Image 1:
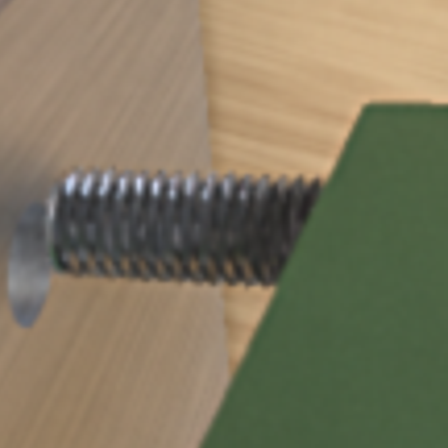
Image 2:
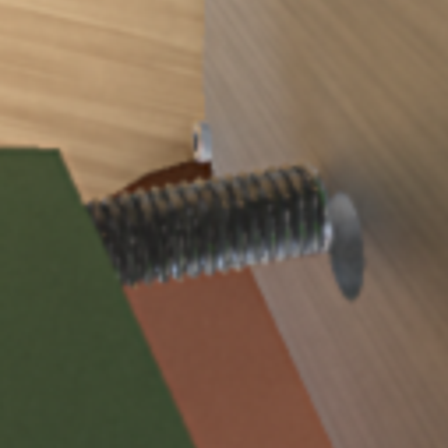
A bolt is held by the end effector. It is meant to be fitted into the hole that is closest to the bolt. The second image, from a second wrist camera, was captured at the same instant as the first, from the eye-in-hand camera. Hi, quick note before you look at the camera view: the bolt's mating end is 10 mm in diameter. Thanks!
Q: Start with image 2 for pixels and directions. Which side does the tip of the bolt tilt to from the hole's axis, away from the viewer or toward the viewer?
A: away
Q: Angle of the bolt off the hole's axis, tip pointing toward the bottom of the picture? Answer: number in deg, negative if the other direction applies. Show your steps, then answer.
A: Tip at [313, 207]
20 mm back along its center line: [130, 240]
If it were straight, that would be at [124, 216]
The difference has a component of 23.9 px toward the bottom of the picture
At about 9.92 px/mm, that's 23.9 / 9.92 = 2.4 mm
Its tail end leans asin(2.4 / 20) = 7° that way, so its tip points toward the top of the picture
Answer: -7
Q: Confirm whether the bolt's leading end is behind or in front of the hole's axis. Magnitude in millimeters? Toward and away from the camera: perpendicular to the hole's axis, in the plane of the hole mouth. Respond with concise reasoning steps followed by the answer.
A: Image 2: tip at [313, 207], hole at [344, 246]
Image 1: tip at [68, 221], hole at [31, 264]
Let g be the gap along the axis, d the offset away from image 2's camera, and s the offset downward in image 2
s ≈ -4.0 mm
In image 2 it looks 2.7 mm out along the axis: 0.95 g + 0.32 d + 0.01 s = 2.7
In image 1 it looks -3.9 mm across the axis (down is positive): -0.92 d - 0.4 s = -3.9
Solving: g = 0.9 mm, d = 6.0 mm
Answer: behind, 6.0 mm
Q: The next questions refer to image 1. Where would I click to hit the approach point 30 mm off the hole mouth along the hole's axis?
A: [382, 272]
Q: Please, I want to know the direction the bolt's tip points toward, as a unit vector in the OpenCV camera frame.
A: [-0.98, 0.00, 0.21]
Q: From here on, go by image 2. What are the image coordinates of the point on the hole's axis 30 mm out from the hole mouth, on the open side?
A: [41, 261]
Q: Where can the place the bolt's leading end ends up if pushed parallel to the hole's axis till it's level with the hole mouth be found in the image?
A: [321, 207]
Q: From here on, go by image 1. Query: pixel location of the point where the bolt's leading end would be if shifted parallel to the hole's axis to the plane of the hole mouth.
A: [59, 221]
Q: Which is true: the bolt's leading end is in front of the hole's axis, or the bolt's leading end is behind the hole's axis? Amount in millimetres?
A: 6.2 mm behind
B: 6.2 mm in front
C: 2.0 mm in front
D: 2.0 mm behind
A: A
